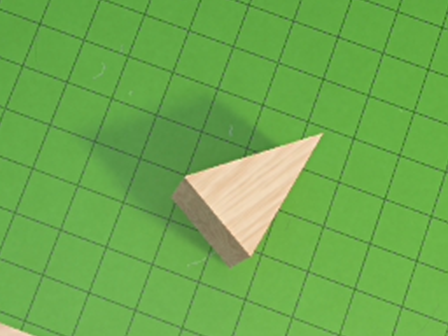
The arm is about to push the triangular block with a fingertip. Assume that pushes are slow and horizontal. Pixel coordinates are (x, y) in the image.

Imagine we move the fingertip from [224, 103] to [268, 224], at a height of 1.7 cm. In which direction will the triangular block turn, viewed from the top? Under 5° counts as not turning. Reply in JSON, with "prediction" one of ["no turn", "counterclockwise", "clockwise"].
{"prediction": "clockwise"}
